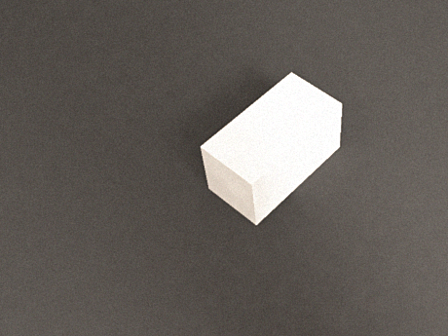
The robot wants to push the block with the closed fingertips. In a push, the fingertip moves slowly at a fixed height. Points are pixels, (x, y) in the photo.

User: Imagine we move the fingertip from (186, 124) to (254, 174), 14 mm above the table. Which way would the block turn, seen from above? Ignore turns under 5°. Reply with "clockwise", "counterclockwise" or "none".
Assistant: counterclockwise
